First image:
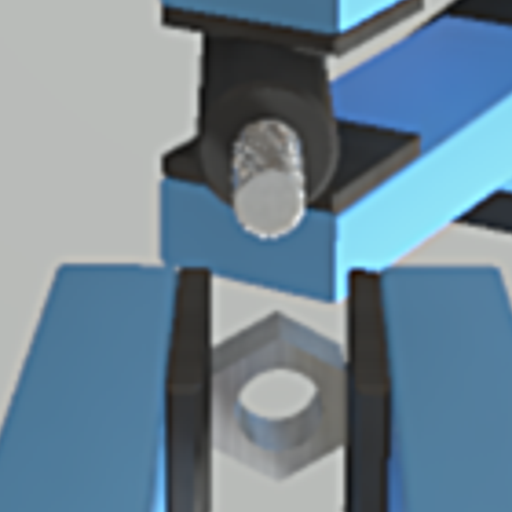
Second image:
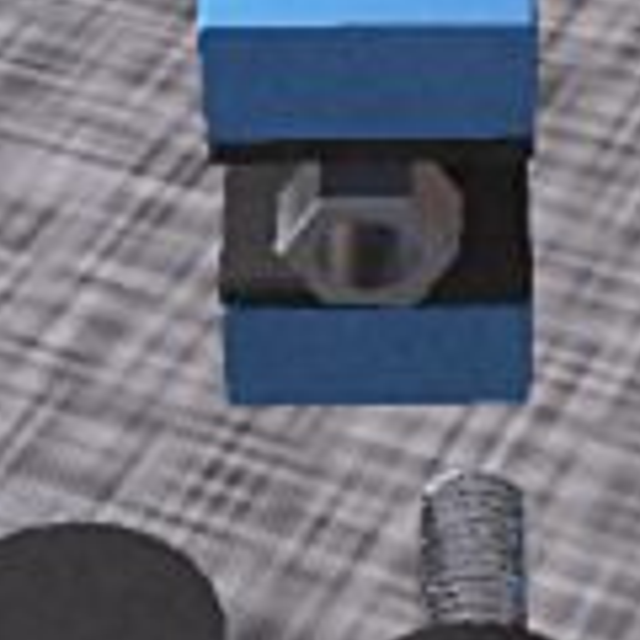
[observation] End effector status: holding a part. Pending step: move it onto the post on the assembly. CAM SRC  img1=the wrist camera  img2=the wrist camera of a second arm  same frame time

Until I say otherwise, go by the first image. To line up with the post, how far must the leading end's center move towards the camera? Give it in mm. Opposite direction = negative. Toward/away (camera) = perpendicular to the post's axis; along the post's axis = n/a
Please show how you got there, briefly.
The first image: leading end at [276, 379], post at [268, 204]
The second image: leading end at [366, 255], post at [472, 501]
Let g be the gap along the axis, d the offset away from the first image's camera, and s the offset to the right in the first image
s ≈ 0.0 mm
In the first image it looks 12.8 mm out along the axis: 0.37 g + 0.93 d = 12.8
In the second image it looks 14.6 mm out along the axis: 0.78 g + 0.03 d + 0.63 s = 14.6
Solving: g = 18.5 mm, d = 6.4 mm
Final answer: 6.4
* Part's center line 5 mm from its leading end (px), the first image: [279, 409]
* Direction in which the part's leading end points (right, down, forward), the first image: [-0.07, -0.17, 0.98]
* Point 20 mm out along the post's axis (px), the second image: [472, 242]
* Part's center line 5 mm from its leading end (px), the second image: [370, 195]
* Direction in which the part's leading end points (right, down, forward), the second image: [-0.02, 0.70, -0.72]
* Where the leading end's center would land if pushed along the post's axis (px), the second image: [358, 497]
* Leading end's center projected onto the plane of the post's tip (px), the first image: [271, 276]
